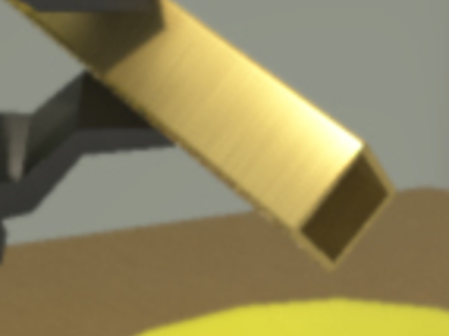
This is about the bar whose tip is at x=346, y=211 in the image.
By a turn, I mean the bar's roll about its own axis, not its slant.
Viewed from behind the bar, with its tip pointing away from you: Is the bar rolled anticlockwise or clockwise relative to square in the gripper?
clockwise

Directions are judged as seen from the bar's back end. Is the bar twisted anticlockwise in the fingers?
no

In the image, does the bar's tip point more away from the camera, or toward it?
toward
